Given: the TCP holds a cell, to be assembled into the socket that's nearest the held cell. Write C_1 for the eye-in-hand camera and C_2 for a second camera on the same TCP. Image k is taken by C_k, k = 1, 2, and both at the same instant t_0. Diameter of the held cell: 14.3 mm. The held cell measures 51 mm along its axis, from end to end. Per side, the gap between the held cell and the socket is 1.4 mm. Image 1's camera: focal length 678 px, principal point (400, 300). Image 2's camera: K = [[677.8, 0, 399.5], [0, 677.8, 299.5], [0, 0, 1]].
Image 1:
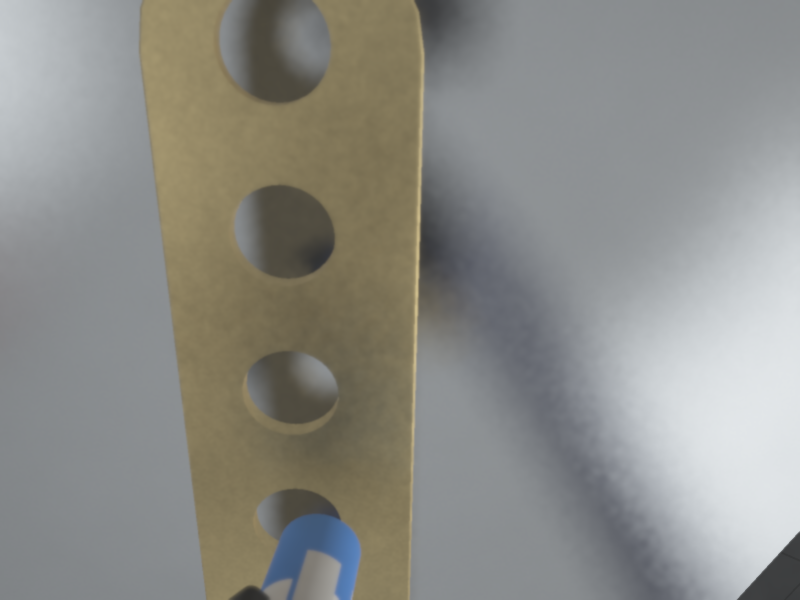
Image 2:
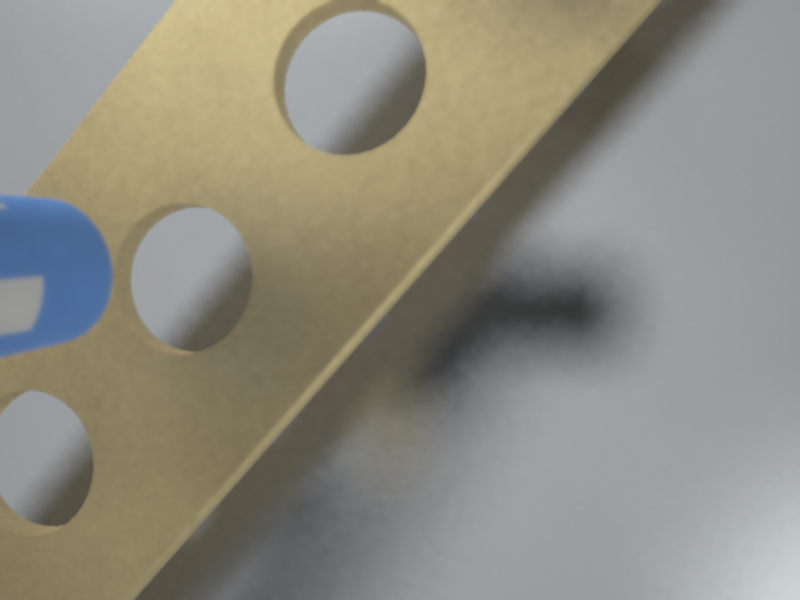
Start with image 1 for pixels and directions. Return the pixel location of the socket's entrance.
(297, 524)

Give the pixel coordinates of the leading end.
(320, 547)

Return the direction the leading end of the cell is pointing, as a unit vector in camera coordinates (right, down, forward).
[0.08, -0.30, 0.95]

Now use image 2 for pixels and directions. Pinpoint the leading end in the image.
(49, 271)

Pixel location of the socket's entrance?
(181, 278)

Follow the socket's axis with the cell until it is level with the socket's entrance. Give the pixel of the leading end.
(119, 277)

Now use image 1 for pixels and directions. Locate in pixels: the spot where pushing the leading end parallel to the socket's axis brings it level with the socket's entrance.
(327, 504)

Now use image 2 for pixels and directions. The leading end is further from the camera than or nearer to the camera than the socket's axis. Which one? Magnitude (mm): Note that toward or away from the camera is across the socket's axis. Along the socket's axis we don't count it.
7.7 mm further

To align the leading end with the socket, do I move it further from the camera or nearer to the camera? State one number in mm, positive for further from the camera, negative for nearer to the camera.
-7.7

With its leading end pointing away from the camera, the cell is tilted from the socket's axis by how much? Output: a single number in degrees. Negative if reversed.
1

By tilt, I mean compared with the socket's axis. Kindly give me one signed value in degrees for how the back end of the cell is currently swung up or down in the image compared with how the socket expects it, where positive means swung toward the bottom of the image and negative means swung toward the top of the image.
+6°

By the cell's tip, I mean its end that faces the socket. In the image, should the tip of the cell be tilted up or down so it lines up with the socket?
down
